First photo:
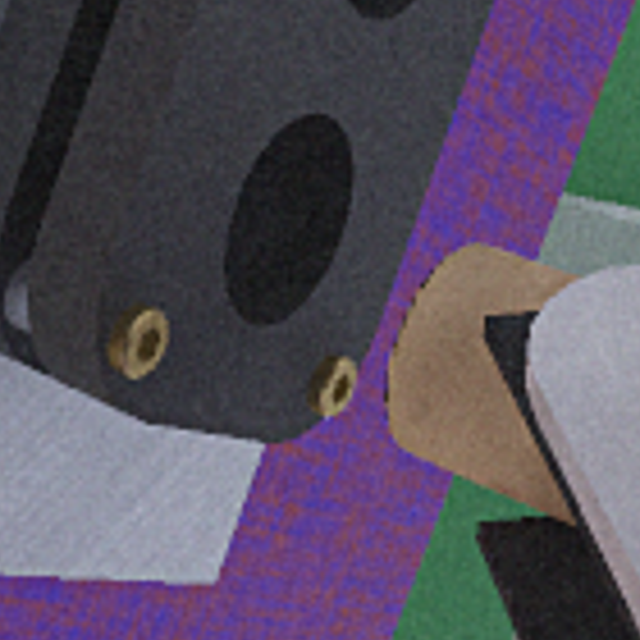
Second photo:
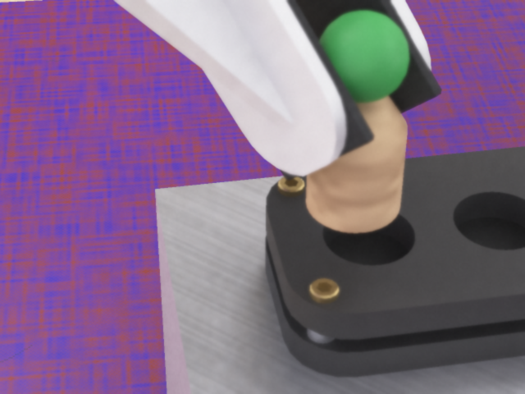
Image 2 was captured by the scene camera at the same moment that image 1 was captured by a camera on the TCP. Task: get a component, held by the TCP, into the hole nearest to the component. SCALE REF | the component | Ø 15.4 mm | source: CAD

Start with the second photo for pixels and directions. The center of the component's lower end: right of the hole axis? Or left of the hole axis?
left

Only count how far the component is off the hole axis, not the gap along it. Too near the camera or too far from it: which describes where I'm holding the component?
Too near the camera.

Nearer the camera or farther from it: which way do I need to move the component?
Farther from it.
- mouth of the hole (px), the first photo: [291, 220]
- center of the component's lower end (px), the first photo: [441, 346]
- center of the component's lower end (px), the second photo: [352, 204]
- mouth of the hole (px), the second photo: [368, 234]
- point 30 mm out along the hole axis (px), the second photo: [380, 90]
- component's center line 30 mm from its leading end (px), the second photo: [363, 48]
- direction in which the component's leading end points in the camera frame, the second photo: [-0.01, 0.78, 0.62]
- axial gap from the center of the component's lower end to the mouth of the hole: 11.4 mm
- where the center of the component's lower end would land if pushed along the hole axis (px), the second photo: [349, 256]
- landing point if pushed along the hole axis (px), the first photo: [302, 292]
